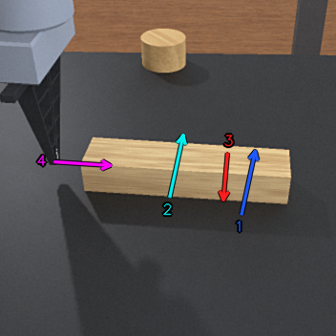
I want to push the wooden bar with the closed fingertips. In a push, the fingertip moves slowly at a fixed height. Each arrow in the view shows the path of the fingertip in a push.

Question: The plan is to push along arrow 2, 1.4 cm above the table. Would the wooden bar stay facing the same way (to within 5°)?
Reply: No.
